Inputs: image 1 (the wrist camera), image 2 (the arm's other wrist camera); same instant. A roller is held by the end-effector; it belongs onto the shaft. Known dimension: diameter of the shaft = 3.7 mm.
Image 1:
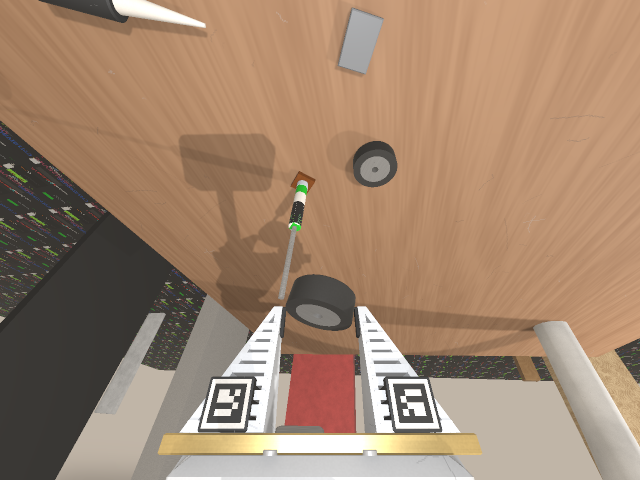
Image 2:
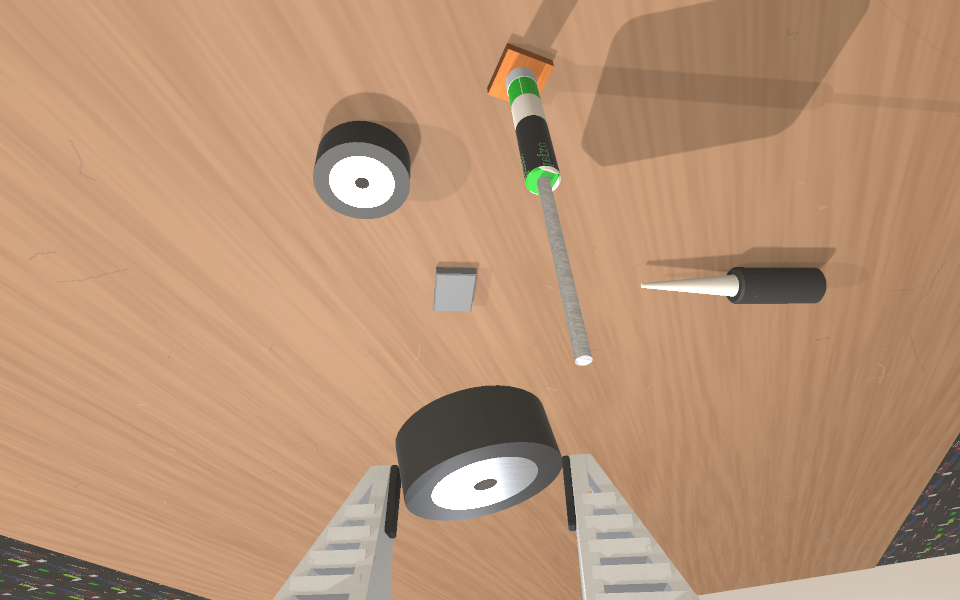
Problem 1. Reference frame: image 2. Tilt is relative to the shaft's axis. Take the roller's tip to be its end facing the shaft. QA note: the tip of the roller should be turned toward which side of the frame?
Right
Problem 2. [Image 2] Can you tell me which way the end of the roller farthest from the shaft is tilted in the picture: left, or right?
Right
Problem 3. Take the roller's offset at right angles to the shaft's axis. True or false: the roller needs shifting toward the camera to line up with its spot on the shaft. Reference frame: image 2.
True
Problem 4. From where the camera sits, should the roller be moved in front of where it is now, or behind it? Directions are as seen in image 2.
in front
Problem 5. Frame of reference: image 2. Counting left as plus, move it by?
-27 mm
